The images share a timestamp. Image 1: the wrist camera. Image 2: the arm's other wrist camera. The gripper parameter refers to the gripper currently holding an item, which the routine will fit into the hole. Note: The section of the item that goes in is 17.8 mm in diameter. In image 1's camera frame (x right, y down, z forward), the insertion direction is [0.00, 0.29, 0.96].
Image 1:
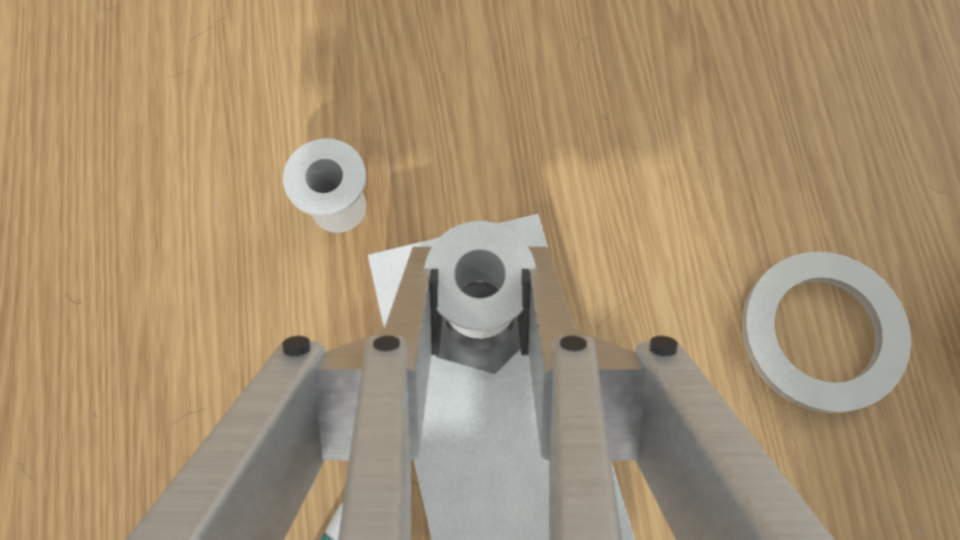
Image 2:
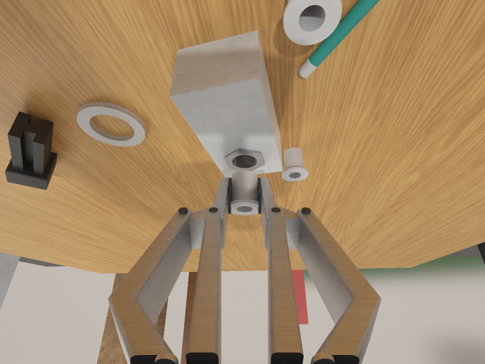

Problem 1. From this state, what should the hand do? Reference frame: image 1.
It's lined up and straight, so push it straight in.
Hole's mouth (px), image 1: (480, 314)
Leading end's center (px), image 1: (480, 302)
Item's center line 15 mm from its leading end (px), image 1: (479, 285)
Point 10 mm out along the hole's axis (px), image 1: (480, 305)
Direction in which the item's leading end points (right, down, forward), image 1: [0.00, 0.29, 0.96]
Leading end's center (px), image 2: (244, 176)
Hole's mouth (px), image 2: (244, 161)
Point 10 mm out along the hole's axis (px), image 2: (244, 173)
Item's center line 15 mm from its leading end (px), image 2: (244, 196)
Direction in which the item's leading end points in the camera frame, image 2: [0.00, -0.90, 0.44]
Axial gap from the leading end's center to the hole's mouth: 12.2 mm
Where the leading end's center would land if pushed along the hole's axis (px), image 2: (244, 161)
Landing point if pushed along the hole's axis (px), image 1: (480, 314)
